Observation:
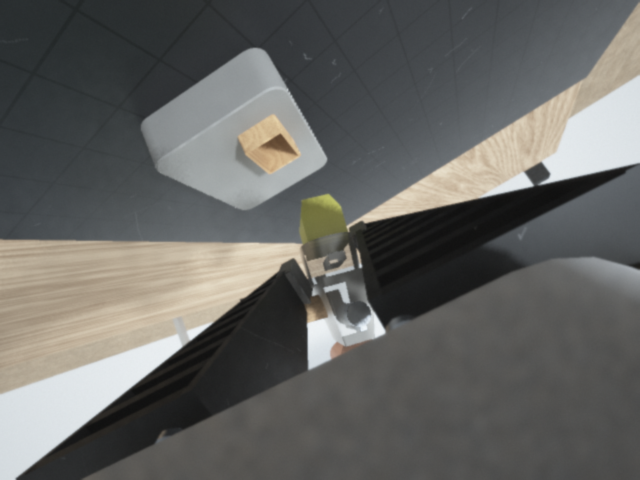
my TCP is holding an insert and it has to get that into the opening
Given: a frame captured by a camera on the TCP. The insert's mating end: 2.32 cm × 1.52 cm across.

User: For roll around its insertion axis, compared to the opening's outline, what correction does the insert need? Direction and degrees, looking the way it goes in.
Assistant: Counterclockwise 20°
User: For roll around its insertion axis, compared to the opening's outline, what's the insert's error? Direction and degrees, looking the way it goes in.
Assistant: Clockwise 20°
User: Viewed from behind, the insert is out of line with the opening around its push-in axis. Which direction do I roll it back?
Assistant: Counterclockwise
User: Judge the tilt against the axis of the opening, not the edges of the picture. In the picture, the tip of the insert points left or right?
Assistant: right
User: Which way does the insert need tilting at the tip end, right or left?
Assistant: Left
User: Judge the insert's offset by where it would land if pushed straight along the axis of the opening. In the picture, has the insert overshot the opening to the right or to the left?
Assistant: It has overshot to the right.
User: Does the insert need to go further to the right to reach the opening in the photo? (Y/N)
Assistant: N
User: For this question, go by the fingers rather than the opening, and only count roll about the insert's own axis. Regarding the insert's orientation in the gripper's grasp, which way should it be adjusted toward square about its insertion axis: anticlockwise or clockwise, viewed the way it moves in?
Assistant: Anticlockwise
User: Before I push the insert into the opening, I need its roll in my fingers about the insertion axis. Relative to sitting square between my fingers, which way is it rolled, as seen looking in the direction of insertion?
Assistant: Clockwise
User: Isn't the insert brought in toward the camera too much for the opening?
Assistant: Yes
